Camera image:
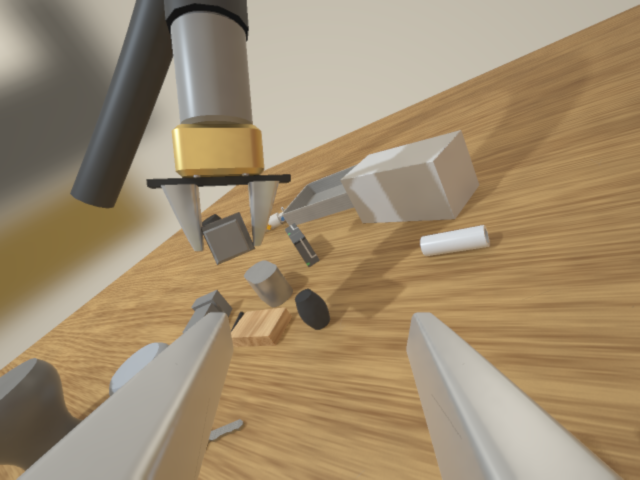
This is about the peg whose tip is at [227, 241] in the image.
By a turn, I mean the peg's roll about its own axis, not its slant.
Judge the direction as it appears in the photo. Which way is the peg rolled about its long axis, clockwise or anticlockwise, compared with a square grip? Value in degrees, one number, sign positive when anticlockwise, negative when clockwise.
+18

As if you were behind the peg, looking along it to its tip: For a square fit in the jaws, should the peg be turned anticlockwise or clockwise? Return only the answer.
anticlockwise
